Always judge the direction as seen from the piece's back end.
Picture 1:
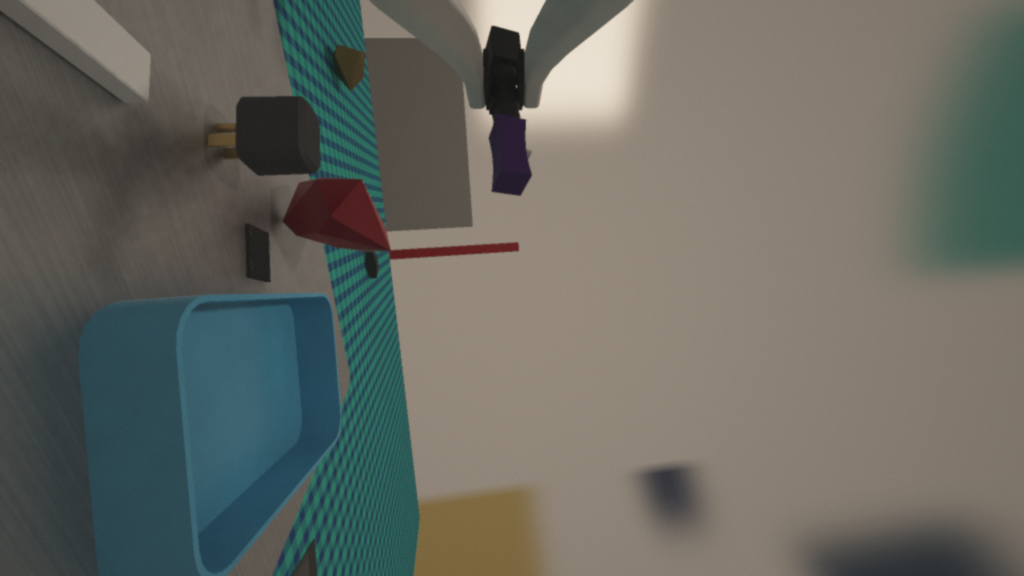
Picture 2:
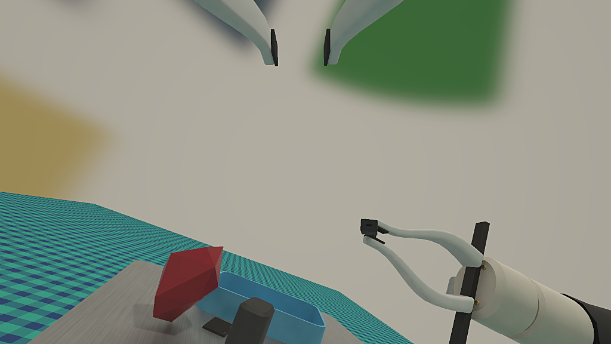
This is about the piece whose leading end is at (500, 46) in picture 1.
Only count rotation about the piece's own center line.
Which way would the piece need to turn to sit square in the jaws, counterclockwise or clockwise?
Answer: counterclockwise
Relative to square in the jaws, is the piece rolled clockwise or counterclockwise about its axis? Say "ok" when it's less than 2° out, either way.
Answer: clockwise
